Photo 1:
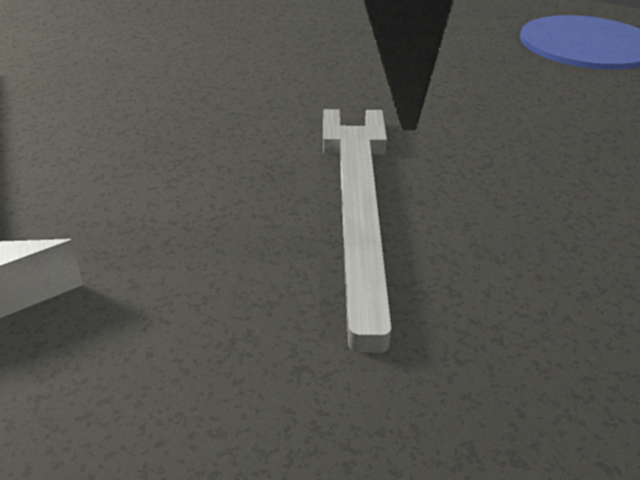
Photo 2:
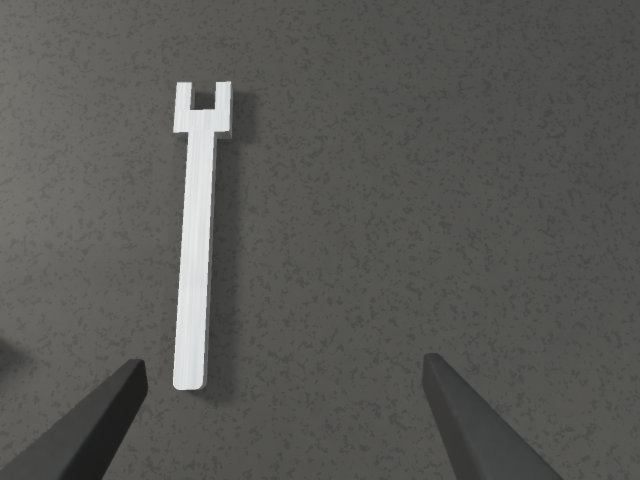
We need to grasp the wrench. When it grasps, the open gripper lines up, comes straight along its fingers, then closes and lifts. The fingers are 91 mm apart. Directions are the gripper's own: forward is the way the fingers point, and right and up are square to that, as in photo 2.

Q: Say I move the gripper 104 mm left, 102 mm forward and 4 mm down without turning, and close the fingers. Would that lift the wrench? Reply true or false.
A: false

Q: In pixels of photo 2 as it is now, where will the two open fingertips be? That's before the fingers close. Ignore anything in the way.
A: (17, 274) and (187, 271)

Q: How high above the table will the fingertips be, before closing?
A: 8 mm
